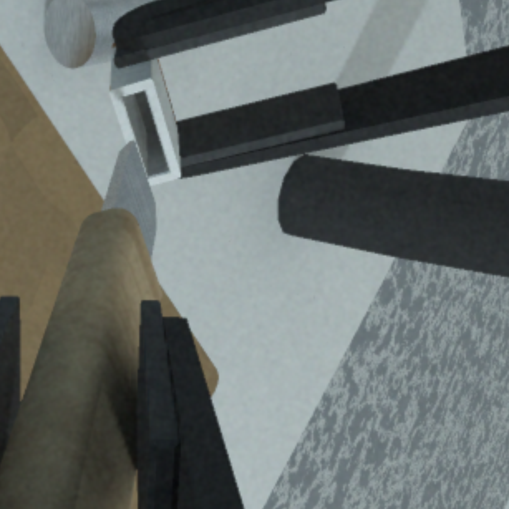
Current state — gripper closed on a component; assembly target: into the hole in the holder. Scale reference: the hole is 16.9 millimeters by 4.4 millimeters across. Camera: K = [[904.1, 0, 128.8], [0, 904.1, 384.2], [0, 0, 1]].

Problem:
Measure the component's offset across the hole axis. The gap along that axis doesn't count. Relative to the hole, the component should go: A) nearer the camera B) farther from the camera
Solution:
B
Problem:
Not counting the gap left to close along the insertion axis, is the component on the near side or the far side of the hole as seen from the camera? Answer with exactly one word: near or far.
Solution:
near
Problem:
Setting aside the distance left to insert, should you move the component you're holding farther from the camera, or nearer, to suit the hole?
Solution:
Farther
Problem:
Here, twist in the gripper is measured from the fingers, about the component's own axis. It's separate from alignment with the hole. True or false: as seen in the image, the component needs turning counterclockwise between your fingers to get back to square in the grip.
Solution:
False
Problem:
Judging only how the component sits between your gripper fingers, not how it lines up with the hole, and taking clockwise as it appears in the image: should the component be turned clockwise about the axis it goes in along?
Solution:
Yes
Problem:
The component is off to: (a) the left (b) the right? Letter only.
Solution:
a
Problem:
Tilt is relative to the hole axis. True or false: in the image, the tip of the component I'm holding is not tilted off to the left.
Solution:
True
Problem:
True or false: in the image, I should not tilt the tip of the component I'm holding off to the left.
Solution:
False
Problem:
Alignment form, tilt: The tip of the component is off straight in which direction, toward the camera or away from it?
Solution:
The tip is off straight by 7° away from the camera.
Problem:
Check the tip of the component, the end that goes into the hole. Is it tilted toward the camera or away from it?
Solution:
Away from it
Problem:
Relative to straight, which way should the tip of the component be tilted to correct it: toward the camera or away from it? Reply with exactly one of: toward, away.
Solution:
toward
